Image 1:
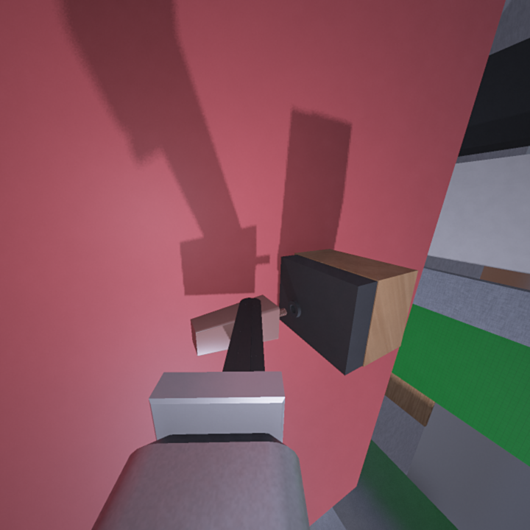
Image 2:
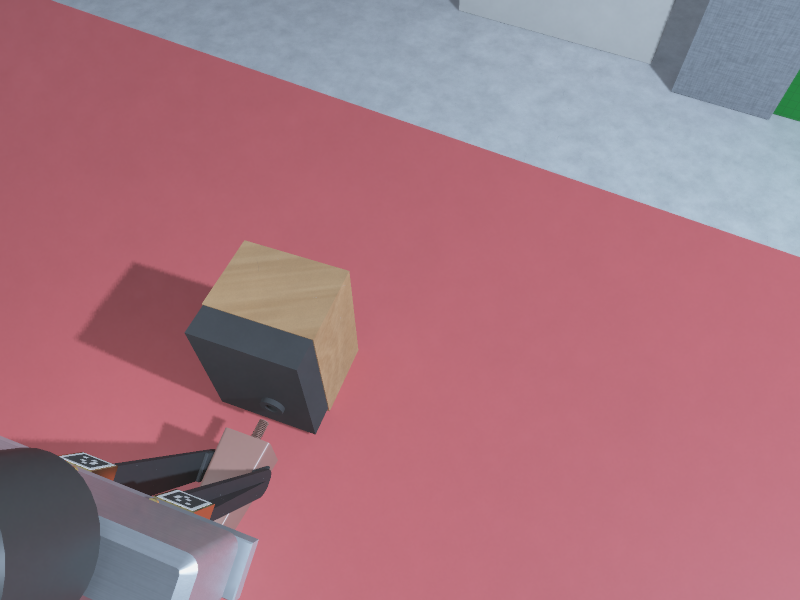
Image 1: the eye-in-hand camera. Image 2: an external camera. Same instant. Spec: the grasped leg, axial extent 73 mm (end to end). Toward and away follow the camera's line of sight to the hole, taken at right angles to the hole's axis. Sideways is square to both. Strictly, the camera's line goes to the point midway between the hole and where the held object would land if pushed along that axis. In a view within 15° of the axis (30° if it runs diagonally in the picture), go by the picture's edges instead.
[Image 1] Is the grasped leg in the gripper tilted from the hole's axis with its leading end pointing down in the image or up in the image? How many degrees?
0°

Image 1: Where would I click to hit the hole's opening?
[292, 309]

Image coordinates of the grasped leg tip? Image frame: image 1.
[284, 311]

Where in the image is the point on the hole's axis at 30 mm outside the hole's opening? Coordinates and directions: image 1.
[261, 318]

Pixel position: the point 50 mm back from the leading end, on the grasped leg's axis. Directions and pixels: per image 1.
[226, 327]

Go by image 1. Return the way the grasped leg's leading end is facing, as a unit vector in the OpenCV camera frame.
[0.87, -0.12, 0.48]

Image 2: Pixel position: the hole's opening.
[271, 408]

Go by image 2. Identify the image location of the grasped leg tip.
[264, 421]

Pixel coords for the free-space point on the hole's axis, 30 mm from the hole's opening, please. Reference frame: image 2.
[245, 456]

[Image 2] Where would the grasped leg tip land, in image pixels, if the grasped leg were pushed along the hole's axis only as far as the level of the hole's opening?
[271, 408]

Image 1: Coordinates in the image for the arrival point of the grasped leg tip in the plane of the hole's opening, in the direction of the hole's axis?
[292, 309]
